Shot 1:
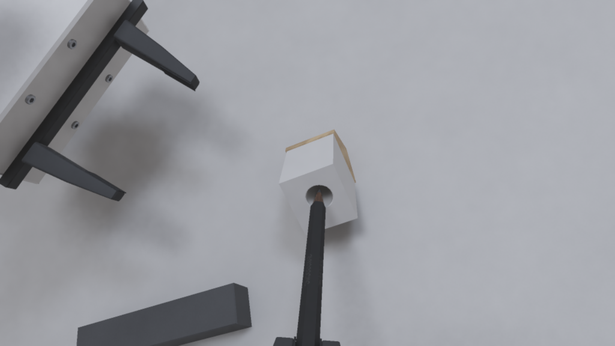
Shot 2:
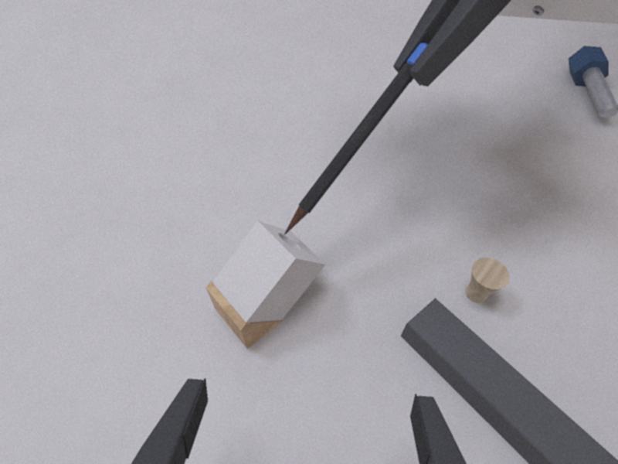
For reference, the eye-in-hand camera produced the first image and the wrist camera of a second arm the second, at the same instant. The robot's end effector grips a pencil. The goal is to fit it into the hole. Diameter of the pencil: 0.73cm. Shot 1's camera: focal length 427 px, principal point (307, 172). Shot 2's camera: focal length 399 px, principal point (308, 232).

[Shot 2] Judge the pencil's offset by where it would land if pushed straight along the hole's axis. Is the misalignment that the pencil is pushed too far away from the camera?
No

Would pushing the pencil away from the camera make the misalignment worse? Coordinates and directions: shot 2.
No

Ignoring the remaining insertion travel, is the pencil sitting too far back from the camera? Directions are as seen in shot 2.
No.

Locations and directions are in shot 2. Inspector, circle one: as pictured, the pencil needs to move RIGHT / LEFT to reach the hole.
Right

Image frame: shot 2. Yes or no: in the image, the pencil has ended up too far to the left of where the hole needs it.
Yes
